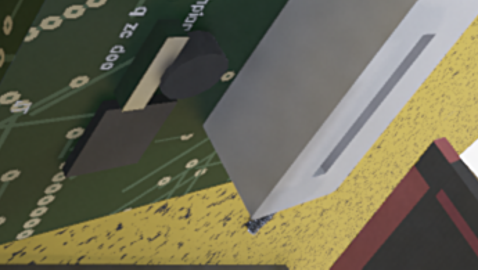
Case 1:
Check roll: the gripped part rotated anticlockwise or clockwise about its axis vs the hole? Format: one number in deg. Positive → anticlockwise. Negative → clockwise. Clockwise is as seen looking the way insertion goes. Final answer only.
3
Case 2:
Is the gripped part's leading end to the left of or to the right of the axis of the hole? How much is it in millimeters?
5.2 mm left
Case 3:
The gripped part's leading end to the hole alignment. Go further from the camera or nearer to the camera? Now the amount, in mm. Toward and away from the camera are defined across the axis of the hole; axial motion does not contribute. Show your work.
Leading end at x=381, y=207, hole at x=371, y=108
Gap along the axis ≈ 9.1 mm
Pushed straight in, it lands at x=340, y=143
Its miss has a component of 9.9 px further from the camera
Scale that way ≈ 3.05 px/mm
Offset = 9.9 / 3.05 = 3.2 mm
Final answer: 3.2 mm nearer
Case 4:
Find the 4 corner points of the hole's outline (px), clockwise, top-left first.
x=423, y=34, x=436, y=33, x=325, y=173, x=310, y=178
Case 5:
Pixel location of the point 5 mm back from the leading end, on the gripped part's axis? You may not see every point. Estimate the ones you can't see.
x=406, y=246
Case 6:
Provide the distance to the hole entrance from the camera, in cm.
7.5 cm
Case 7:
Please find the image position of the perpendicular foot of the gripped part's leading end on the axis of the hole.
x=415, y=171
